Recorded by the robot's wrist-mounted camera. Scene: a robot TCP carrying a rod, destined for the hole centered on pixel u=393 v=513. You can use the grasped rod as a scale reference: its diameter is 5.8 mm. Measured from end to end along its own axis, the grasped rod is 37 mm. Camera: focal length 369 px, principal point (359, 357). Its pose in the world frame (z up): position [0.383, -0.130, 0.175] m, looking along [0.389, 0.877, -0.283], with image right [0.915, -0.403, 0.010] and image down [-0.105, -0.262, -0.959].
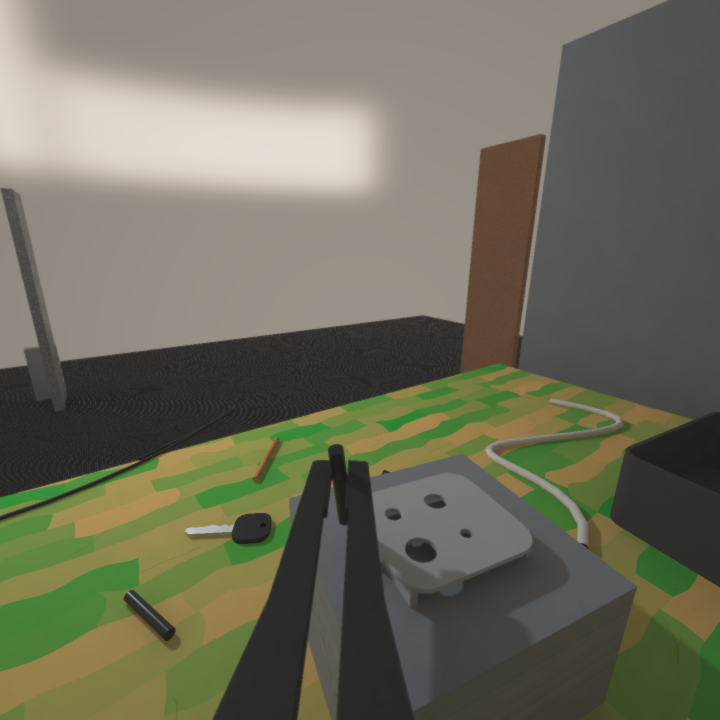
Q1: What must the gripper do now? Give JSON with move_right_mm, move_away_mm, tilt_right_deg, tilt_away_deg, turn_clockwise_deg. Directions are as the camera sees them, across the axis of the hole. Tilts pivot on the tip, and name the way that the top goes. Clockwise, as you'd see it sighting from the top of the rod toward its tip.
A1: {"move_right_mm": 20.0, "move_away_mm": 9.4, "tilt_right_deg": 4, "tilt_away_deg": 12, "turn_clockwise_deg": 0}
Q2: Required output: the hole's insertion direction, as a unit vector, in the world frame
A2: [0.00, 0.00, -1.00]
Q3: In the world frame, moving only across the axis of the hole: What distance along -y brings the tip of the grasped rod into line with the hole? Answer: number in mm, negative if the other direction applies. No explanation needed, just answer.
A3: 0.4
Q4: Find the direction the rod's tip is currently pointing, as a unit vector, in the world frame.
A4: [0.16, 0.15, -0.98]
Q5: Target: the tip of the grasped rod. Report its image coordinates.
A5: (345, 519)
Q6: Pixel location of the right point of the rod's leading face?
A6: (352, 519)
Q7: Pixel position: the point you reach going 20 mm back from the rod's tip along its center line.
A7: (340, 483)
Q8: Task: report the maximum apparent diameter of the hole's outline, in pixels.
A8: 17
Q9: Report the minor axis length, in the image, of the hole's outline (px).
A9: 11
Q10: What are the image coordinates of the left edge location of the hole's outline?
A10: (385, 513)
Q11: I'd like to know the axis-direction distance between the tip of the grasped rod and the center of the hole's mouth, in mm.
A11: 4.1
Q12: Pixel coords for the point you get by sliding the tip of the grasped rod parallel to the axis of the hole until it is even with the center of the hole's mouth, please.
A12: (345, 527)
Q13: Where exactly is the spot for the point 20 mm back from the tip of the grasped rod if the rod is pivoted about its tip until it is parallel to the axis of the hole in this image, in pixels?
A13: (345, 476)
